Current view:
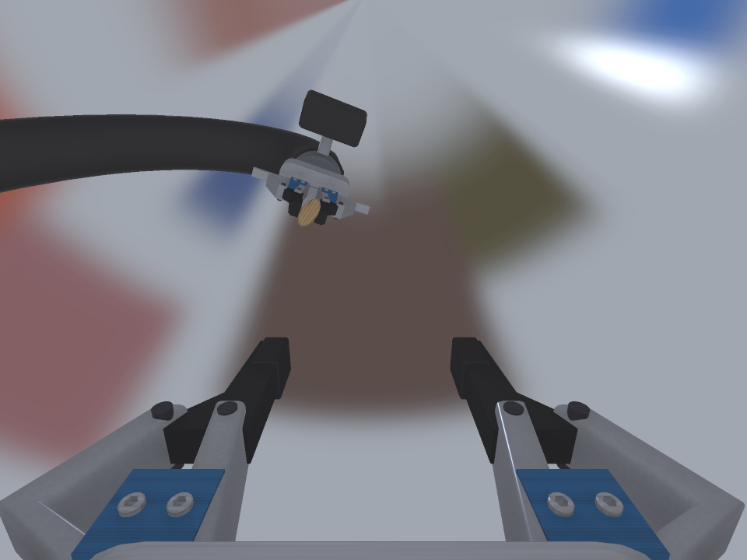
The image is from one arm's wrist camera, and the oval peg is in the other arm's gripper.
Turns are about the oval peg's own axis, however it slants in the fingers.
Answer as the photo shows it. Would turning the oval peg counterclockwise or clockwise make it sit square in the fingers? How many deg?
19 degrees counterclockwise

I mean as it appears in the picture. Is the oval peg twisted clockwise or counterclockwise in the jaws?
clockwise

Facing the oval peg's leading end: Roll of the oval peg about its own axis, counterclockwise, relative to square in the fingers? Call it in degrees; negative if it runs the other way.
-19

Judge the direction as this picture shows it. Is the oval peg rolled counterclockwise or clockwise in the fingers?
clockwise
